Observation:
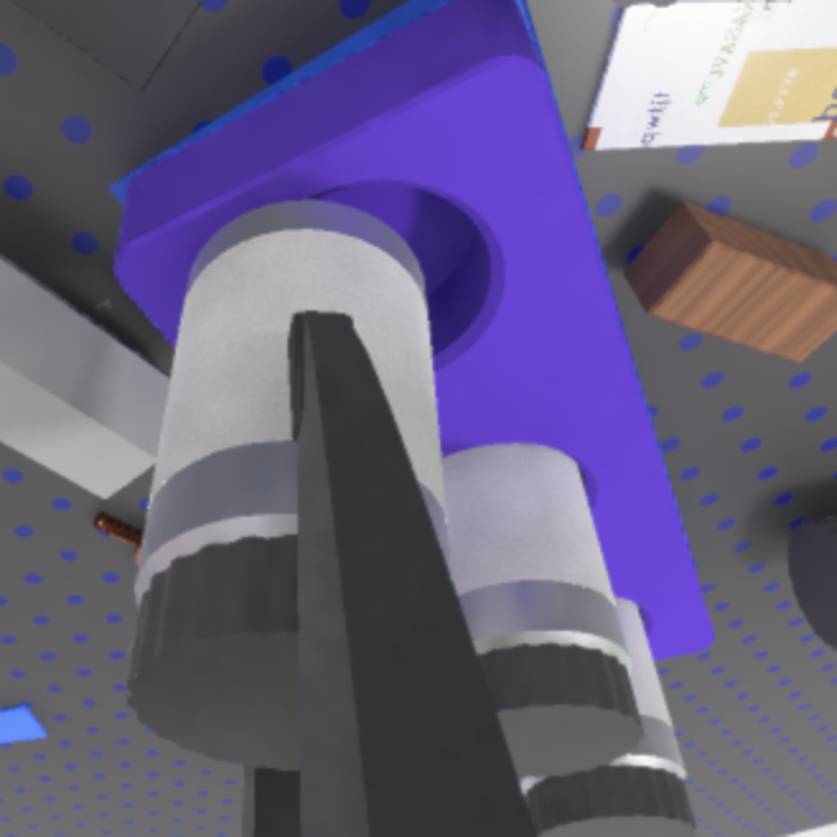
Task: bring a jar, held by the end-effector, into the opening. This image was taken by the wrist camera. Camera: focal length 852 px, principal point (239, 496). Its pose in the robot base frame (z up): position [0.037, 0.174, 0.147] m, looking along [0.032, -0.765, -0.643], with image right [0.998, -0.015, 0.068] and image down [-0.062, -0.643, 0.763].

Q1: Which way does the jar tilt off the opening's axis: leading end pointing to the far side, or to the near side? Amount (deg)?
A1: 1° to the far side

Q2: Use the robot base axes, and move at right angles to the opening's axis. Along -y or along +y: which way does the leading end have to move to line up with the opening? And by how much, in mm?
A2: 2.2 mm -y

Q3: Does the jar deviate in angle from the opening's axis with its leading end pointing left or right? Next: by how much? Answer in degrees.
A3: 3° right

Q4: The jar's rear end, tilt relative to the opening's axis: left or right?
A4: left

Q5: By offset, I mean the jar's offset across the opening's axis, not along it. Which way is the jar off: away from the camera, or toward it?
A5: toward

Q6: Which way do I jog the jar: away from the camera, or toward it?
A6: away

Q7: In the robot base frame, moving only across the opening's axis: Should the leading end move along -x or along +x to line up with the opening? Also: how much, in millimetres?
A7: 11.5 mm +x

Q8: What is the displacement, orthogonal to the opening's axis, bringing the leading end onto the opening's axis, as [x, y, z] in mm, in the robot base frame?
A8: [11.5, -2.2, 1.0]

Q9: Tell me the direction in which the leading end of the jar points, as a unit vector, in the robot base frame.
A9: [0.14, 0.04, -0.99]

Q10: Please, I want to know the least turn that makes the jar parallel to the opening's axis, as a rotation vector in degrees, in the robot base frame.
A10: [1, 3, 0]
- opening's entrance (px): (369, 298)
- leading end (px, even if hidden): (304, 297)
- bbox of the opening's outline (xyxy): [250, 192, 492, 382]
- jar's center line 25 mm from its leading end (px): (300, 401)
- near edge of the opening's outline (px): (366, 192)
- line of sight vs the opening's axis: 40°
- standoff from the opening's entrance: 2.5 mm
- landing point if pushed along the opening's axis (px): (304, 288)
